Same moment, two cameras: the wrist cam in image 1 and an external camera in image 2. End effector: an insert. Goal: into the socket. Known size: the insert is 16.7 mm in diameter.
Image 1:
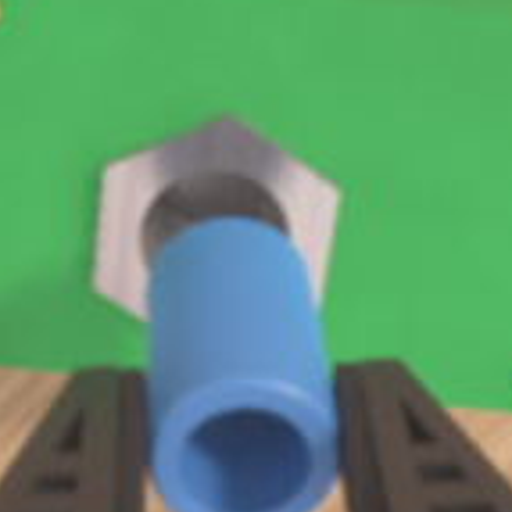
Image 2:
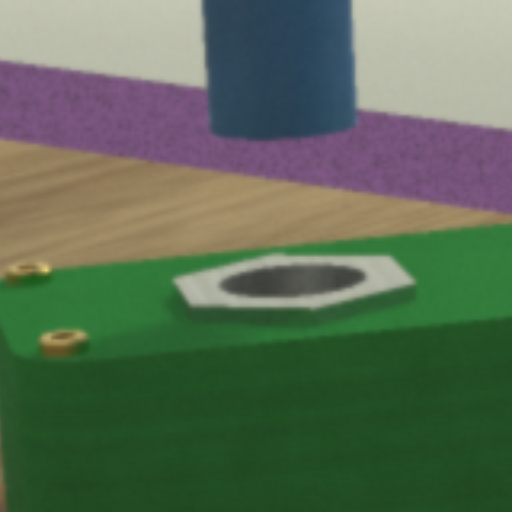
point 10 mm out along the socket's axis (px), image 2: (286, 193)
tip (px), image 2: (283, 126)
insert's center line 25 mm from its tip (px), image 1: (241, 431)
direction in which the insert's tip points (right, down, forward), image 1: [-0.05, -0.55, 0.83]
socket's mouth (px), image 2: (292, 280)
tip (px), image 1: (228, 292)
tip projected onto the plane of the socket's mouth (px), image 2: (293, 274)

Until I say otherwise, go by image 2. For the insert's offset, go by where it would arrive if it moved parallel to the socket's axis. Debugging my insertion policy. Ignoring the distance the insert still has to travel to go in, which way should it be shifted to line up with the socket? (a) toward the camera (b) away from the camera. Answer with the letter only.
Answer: a

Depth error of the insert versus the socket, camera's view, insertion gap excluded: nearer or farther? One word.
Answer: farther
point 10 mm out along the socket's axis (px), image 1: (217, 284)

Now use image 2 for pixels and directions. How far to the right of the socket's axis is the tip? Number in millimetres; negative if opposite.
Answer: +0.1
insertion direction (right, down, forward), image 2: [0.06, 0.94, 0.35]
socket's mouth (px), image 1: (214, 240)
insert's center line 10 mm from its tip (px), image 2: (278, 36)
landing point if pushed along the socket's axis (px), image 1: (223, 217)
